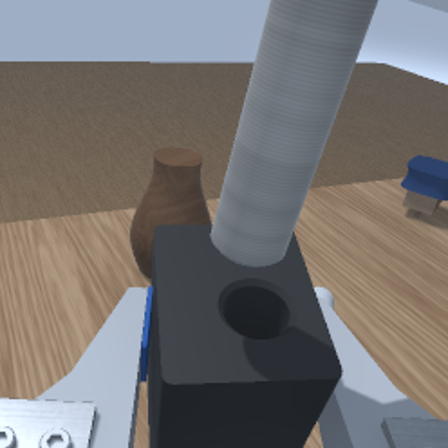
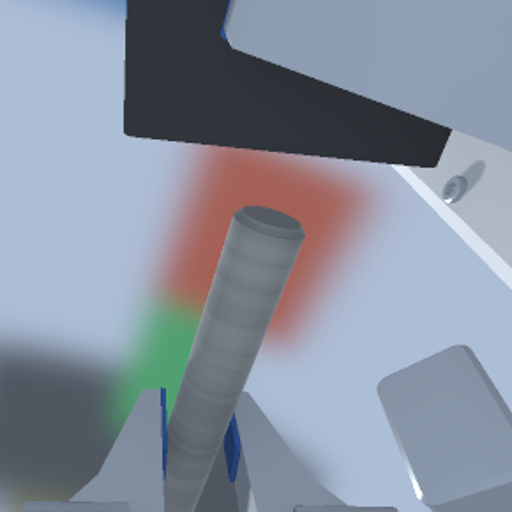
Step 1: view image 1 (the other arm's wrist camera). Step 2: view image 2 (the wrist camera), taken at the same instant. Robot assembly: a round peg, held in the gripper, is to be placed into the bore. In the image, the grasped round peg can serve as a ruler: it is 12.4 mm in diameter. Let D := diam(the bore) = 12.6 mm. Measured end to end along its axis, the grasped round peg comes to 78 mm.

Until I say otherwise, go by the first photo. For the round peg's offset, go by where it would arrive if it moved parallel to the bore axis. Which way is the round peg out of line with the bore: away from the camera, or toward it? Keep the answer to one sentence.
It is out of line toward the camera.
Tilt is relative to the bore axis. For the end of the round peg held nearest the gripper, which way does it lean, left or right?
right
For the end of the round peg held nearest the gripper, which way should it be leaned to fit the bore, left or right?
left
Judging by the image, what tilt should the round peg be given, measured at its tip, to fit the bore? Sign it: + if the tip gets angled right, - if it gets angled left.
4°
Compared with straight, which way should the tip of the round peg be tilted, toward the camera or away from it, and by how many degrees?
Away from the camera, 10°
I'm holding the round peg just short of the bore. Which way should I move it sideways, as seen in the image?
Right.
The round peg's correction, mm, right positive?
4 mm
